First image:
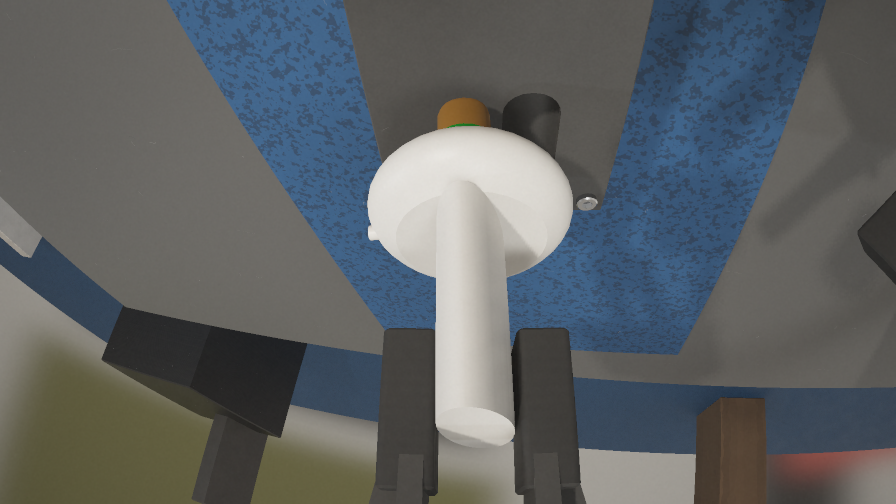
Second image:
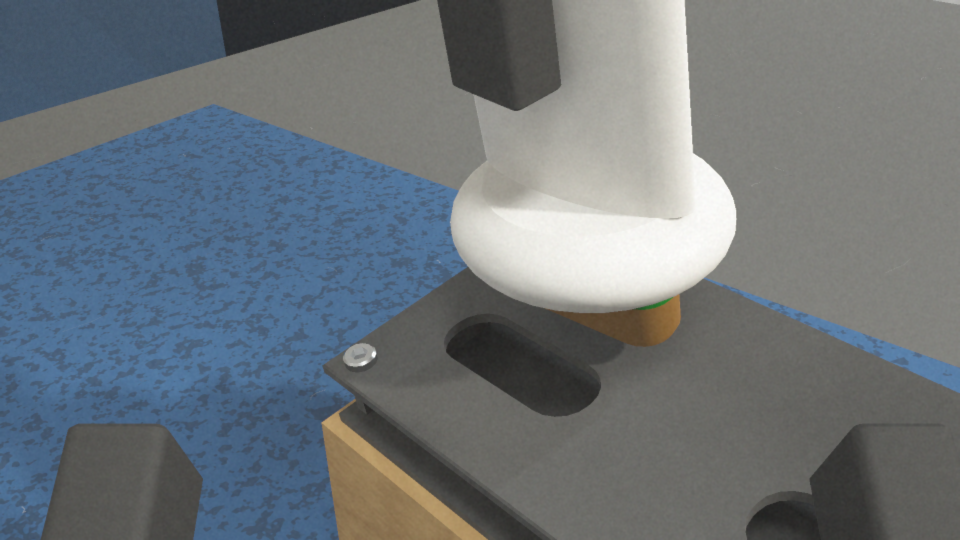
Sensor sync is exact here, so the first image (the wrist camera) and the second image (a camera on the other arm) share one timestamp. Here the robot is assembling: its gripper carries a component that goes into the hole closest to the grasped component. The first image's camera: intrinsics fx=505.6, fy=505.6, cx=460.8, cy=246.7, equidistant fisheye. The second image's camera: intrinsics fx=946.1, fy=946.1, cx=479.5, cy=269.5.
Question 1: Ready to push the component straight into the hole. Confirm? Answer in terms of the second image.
No. Twist the component 4° clockwise, as seen from its back end. Shift the component 16.0 mm to the left and 5.3 mm toward the viewer. Then slide it straight in.
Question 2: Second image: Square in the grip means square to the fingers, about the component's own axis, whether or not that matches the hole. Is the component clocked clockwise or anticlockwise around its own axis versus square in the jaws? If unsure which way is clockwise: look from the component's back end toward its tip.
anticlockwise
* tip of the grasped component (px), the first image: (468, 144)
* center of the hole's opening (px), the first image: (529, 144)
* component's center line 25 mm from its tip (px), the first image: (471, 231)
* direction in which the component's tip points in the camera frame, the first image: [-0.02, -0.86, 0.51]
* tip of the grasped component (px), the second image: (600, 307)
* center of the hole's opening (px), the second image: (519, 361)
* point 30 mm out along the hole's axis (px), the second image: (496, 227)
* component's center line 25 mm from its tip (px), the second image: (584, 192)
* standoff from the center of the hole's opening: 5.9 mm
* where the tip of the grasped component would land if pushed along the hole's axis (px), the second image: (602, 331)
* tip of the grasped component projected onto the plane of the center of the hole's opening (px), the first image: (468, 127)
